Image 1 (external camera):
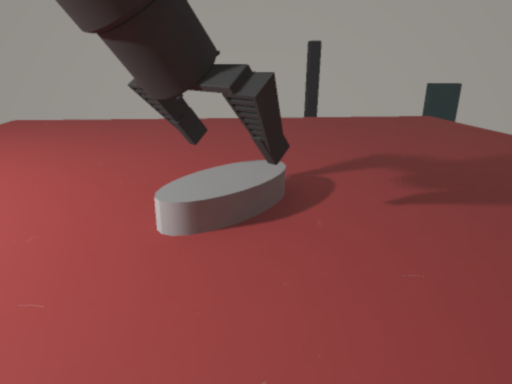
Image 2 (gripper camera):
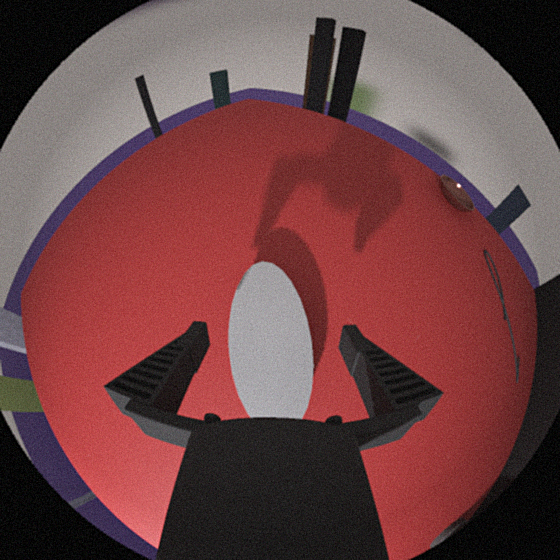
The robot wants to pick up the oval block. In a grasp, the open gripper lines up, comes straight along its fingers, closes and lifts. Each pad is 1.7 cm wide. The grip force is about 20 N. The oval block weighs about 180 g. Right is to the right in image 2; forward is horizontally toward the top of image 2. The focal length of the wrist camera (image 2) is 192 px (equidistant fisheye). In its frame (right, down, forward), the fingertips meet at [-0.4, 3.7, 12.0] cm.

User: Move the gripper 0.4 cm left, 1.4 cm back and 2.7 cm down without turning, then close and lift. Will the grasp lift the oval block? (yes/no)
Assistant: yes

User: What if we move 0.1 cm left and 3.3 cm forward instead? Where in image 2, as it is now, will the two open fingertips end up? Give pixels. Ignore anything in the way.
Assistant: [212, 287] and [334, 290]

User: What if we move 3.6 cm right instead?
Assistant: [262, 336] and [385, 333]

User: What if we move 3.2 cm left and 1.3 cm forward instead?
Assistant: [170, 312] and [292, 318]

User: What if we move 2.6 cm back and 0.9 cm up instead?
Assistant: [202, 373] and [346, 376]

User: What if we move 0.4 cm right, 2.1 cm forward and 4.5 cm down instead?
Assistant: [230, 317] and [326, 319]

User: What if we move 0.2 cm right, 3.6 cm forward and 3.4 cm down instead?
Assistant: [226, 298] and [326, 300]

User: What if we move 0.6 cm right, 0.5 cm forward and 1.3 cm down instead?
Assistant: [223, 329] and [341, 331]

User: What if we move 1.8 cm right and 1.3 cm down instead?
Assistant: [238, 337] and [356, 337]
